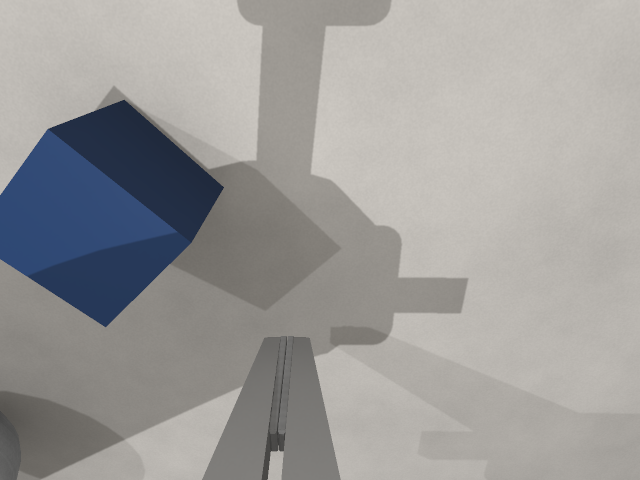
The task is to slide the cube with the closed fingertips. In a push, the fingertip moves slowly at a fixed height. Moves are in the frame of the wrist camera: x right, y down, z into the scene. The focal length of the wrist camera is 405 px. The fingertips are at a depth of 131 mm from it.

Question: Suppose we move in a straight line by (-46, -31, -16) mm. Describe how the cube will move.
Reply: It slides, and turns clockwise by about 30° (seen from above).
